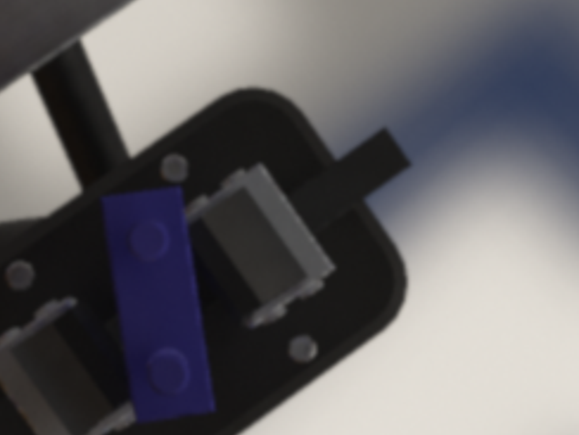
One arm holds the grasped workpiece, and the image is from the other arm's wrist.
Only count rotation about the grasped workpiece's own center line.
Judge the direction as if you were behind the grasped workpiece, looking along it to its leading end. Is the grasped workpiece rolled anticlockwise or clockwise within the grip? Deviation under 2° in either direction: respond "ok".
Anticlockwise
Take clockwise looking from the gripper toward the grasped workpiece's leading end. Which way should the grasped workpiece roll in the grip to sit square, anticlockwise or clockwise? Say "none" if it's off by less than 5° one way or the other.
Clockwise
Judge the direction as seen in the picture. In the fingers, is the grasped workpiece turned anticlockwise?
No
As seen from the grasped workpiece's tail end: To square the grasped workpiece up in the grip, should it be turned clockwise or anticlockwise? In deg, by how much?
27° clockwise
